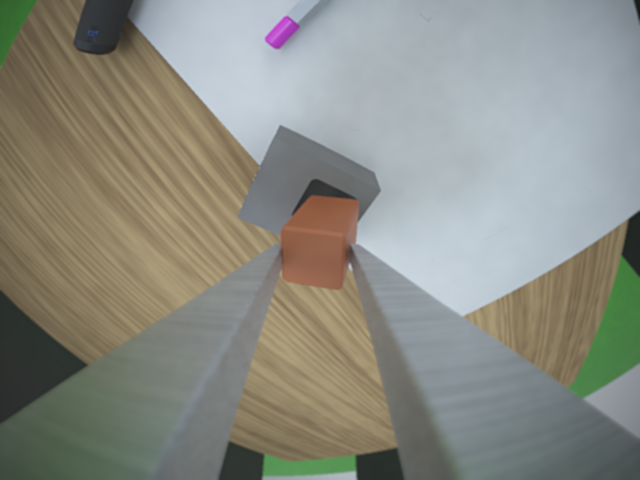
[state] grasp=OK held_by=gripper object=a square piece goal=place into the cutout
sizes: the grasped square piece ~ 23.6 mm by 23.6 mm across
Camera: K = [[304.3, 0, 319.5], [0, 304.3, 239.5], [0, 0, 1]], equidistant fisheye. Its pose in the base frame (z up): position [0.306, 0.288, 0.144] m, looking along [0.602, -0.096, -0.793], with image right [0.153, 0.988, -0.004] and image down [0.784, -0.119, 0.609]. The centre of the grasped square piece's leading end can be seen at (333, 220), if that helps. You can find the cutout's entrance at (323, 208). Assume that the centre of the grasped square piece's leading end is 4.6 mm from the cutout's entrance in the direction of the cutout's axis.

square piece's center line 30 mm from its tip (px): (317, 249)
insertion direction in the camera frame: [0.00, -0.61, 0.79]
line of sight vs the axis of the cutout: 32°
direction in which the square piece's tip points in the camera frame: [0.24, -0.42, 0.88]
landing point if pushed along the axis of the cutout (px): (332, 215)
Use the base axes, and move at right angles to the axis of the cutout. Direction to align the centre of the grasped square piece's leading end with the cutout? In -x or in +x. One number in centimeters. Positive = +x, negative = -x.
-0.5
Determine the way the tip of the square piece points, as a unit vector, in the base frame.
[0.23, 0.20, -0.95]
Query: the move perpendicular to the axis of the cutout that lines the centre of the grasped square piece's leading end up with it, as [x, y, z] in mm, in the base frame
[-4.8, -3.6, 0.0]
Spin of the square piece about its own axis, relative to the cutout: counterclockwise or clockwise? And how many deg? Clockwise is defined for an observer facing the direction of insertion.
counterclockwise, 28°
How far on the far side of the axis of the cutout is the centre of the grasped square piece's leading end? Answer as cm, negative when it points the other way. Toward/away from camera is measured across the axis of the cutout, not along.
0.4
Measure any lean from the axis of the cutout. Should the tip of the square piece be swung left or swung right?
It should be swung left.
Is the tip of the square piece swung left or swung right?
It's swung right.
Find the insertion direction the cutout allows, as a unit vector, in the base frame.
[0.00, 0.00, -1.00]
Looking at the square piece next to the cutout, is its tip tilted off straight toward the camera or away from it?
Its tip is tilted off away from the camera.
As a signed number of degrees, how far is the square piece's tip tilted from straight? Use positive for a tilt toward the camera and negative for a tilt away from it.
-12°
